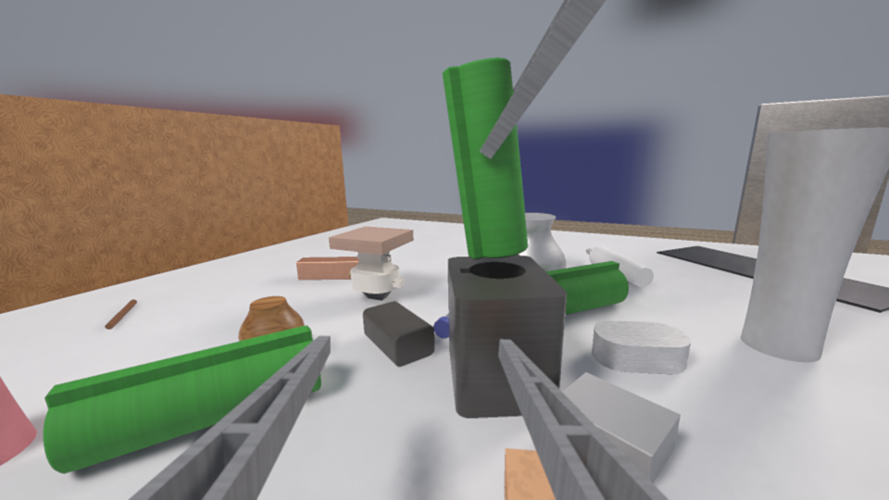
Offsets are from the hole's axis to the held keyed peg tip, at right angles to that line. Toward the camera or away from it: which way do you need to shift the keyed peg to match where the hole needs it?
Toward

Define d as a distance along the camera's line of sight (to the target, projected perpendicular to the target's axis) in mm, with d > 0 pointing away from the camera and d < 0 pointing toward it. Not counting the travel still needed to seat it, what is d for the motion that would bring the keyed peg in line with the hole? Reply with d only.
-15.0

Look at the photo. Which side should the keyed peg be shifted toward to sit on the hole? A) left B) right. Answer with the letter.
A

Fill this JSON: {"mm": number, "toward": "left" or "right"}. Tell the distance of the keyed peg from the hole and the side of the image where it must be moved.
{"mm": 2.4, "toward": "left"}

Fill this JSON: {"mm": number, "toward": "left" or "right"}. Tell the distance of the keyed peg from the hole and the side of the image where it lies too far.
{"mm": 2.4, "toward": "right"}

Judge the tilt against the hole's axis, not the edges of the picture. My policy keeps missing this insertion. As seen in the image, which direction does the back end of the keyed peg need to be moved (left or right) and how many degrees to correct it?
Right, 8 degrees

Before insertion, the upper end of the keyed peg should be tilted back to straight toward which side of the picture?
Right

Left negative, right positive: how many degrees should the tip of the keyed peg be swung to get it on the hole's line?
-8°
